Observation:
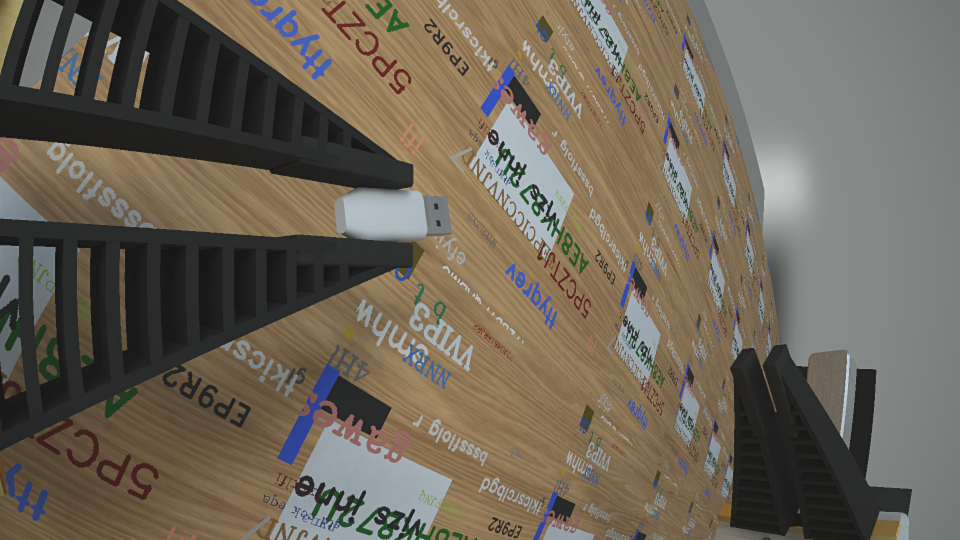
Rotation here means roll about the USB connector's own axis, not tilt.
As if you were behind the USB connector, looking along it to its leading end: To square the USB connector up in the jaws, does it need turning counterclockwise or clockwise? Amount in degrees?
Clockwise, 5.8°
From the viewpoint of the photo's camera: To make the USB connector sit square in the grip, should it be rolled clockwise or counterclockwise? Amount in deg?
Clockwise, 5.8°
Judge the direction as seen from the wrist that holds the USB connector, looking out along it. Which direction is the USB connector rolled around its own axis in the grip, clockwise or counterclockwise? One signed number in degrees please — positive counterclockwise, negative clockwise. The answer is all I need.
5.8
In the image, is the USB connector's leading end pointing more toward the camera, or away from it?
Away
